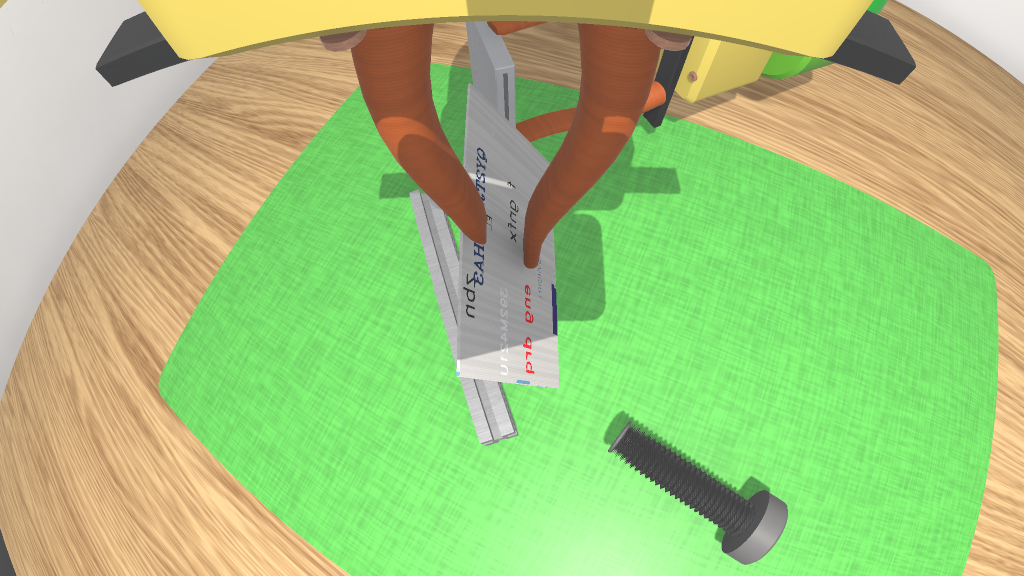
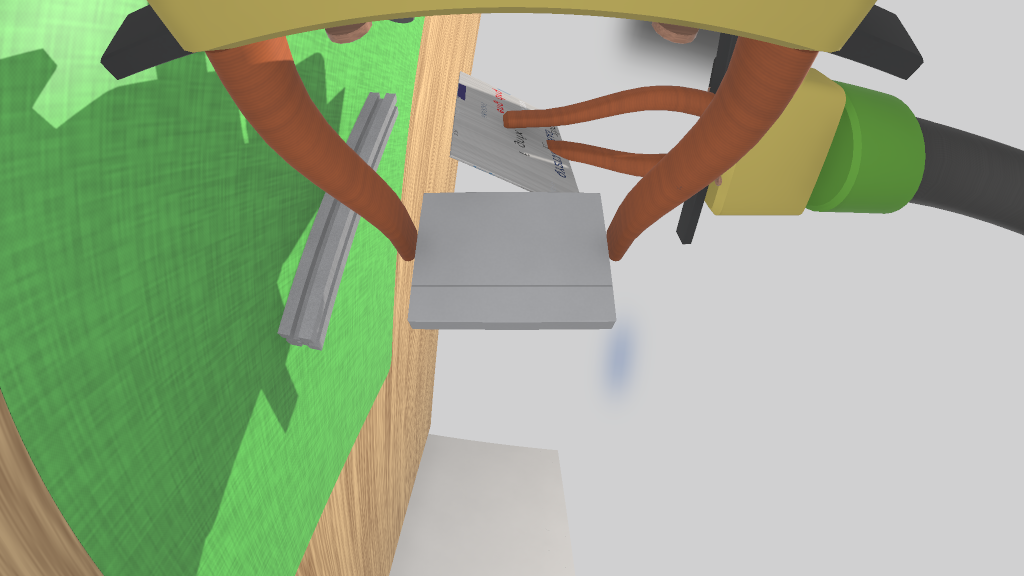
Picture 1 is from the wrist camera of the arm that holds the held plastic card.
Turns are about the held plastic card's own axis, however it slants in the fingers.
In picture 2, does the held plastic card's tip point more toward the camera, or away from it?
Toward
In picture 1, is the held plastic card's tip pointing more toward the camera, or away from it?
Away
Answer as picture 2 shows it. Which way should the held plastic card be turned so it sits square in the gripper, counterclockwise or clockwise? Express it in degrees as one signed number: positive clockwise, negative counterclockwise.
-31
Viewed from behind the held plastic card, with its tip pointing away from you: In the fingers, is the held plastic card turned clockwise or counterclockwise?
Counterclockwise
